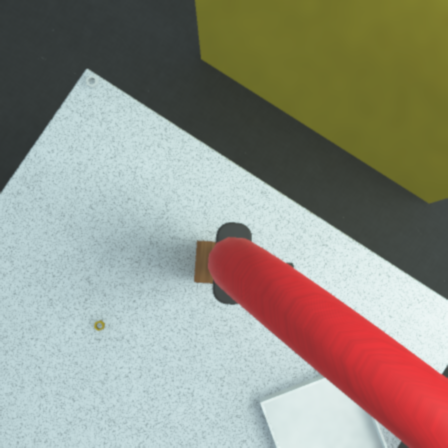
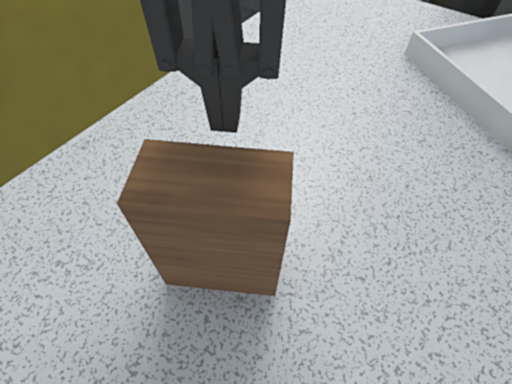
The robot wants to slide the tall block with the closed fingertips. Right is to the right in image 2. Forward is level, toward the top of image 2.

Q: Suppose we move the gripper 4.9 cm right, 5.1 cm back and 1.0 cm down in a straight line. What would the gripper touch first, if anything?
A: The tall block
